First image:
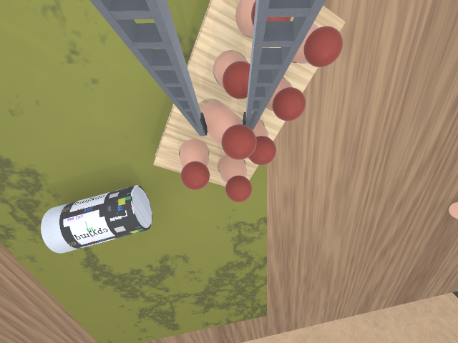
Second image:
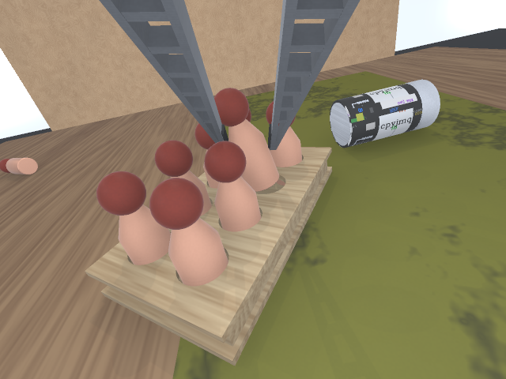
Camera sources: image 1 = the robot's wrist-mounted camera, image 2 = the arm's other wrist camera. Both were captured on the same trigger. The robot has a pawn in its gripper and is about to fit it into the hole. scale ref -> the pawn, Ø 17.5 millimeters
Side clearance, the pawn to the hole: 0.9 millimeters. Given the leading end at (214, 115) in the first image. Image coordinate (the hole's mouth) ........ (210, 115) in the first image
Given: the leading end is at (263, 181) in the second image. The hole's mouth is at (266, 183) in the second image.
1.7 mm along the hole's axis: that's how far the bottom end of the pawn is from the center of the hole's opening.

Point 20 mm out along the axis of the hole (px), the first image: (214, 128)
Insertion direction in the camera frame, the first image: [-0.15, -0.54, 0.83]
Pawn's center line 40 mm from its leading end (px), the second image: (229, 106)
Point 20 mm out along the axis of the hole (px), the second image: (260, 147)
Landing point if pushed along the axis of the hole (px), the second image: (263, 184)
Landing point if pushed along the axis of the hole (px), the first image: (213, 114)
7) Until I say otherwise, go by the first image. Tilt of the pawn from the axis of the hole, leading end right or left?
Left
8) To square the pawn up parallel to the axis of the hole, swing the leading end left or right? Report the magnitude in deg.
Right, 11°
